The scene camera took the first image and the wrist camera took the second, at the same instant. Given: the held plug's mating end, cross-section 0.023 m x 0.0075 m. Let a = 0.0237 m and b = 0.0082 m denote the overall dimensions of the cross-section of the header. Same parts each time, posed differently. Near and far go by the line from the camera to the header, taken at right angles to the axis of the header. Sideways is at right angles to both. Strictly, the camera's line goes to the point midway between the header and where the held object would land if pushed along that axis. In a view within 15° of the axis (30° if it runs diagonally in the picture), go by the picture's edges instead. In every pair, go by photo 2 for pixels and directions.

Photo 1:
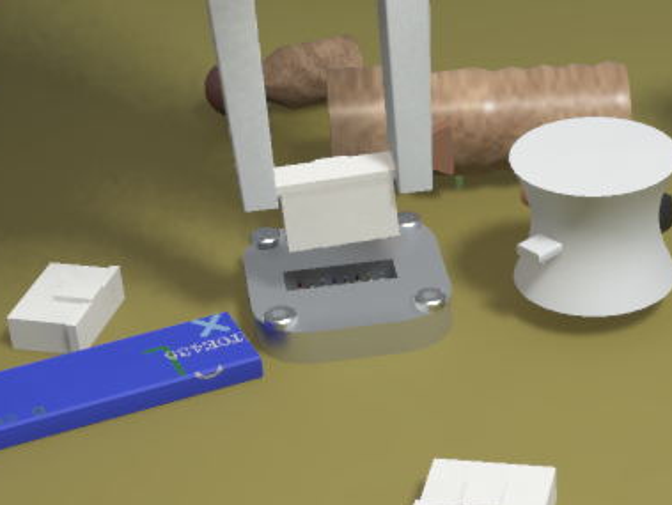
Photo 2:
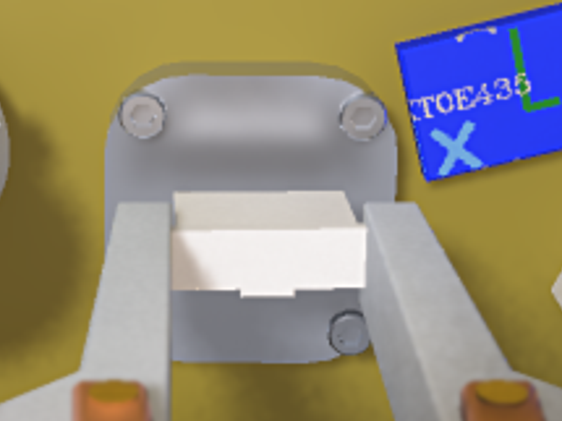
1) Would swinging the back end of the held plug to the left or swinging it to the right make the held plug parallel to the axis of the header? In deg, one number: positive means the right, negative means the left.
-2
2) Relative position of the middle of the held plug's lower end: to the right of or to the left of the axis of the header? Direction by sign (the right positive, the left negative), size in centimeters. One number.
0.0
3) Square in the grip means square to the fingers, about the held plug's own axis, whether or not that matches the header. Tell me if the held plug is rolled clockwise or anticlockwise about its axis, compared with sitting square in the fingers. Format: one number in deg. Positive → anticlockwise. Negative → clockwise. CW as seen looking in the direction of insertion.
0
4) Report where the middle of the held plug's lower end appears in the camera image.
(257, 217)
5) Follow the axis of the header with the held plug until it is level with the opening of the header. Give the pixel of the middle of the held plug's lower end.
(253, 187)
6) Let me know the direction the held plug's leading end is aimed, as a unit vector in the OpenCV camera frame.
[-0.03, -0.31, 0.95]

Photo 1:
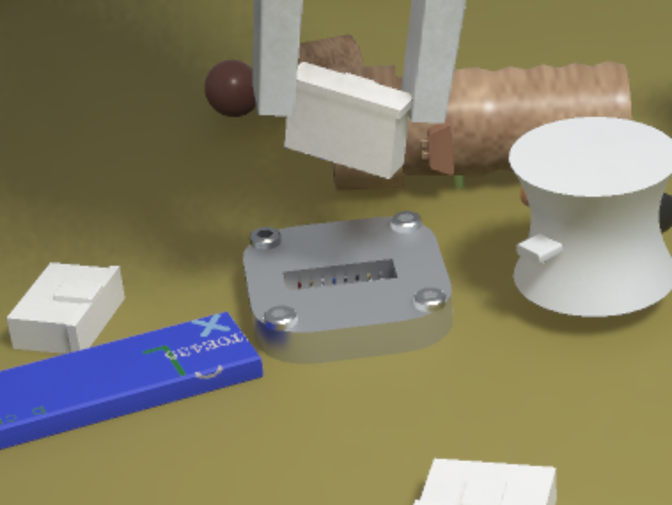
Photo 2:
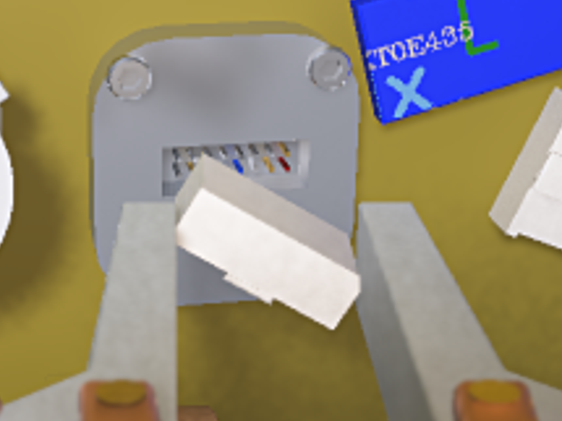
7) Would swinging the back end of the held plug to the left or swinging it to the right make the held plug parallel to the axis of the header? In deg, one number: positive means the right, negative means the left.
7
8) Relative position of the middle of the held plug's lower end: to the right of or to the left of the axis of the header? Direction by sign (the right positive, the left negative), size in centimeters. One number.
0.0
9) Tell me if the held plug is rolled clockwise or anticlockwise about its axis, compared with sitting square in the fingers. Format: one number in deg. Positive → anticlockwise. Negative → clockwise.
-31
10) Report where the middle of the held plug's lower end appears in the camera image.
(261, 215)
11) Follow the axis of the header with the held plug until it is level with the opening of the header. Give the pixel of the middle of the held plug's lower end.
(218, 141)
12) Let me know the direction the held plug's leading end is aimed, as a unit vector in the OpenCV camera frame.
[0.00, -0.33, 0.94]

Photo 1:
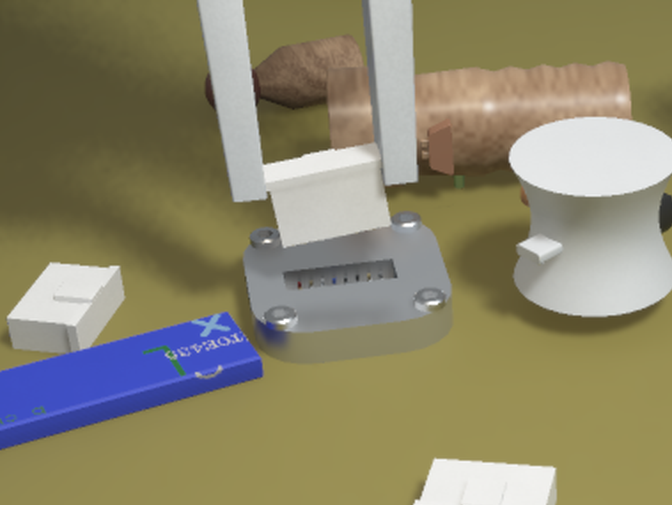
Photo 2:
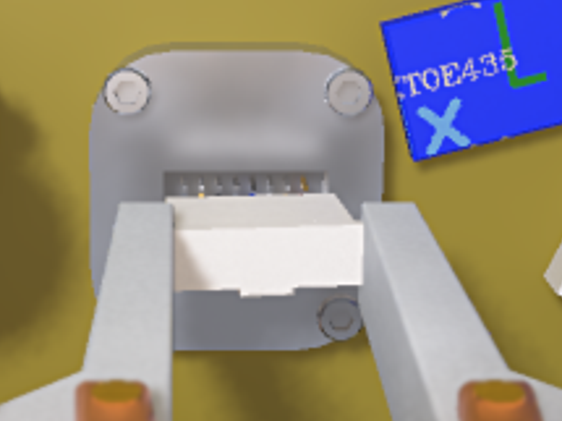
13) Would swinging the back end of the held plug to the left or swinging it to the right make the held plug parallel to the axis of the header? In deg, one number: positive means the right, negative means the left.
-6
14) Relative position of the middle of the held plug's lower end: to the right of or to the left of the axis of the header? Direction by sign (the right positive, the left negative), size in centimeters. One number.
0.0
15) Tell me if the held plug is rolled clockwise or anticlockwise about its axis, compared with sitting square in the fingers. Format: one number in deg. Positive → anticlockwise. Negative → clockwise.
0
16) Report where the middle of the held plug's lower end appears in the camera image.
(249, 221)
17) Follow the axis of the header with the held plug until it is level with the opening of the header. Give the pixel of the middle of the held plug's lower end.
(245, 199)
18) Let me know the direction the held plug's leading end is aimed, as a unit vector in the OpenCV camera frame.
[-0.10, -0.26, 0.96]

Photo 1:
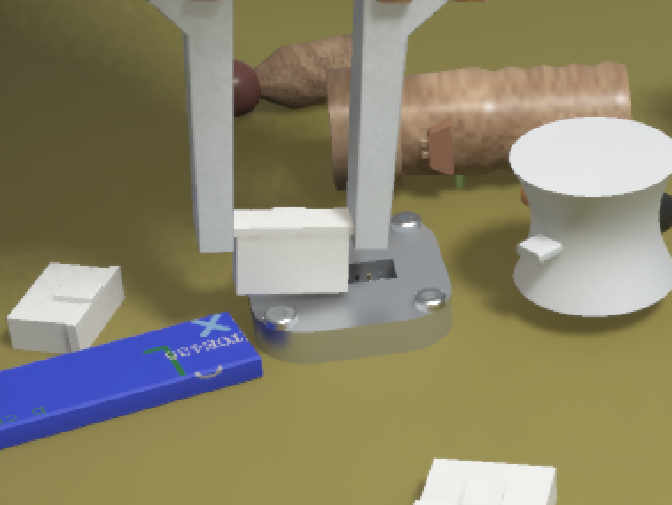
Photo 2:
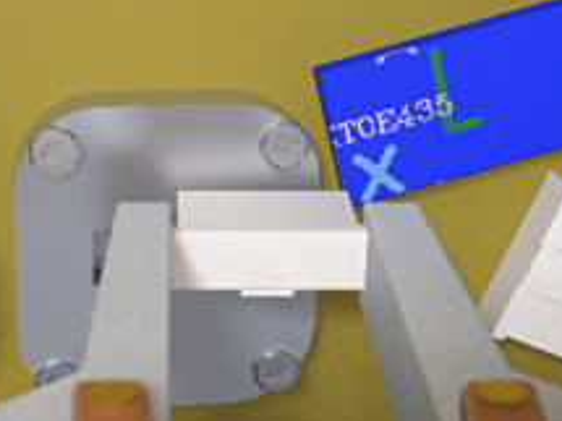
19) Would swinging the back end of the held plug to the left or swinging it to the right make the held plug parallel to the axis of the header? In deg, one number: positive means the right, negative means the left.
6
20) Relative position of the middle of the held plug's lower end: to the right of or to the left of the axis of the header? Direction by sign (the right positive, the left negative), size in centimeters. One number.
1.3
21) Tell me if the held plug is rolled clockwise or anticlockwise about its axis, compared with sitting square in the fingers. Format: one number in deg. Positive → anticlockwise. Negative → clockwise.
0
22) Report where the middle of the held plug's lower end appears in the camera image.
(261, 215)
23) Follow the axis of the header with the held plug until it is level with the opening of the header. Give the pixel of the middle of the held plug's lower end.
(258, 209)
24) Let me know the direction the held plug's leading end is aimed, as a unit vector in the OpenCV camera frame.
[0.00, -0.33, 0.94]

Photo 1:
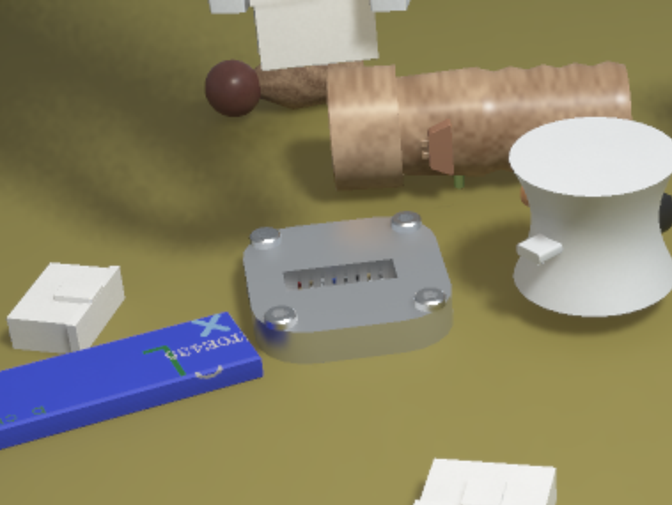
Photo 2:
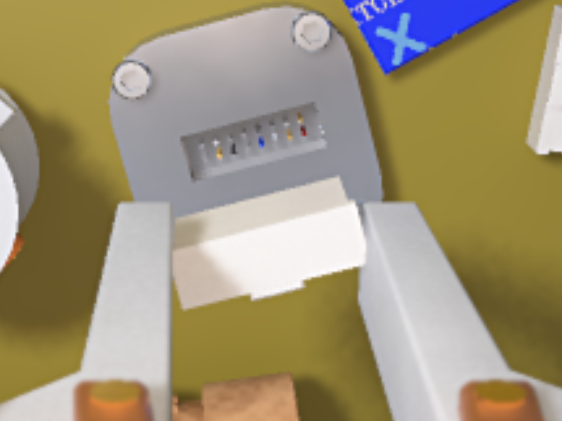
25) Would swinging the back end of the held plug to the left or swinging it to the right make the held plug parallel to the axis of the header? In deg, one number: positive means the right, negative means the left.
0
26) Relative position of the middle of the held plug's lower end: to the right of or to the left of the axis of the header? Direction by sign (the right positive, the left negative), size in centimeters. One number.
0.0
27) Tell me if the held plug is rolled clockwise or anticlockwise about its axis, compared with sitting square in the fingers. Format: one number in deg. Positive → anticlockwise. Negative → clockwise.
15
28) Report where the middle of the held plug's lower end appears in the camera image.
(263, 222)
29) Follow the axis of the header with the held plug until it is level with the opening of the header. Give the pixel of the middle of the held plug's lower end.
(253, 140)
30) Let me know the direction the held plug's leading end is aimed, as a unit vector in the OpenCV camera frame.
[0.02, -0.25, 0.97]
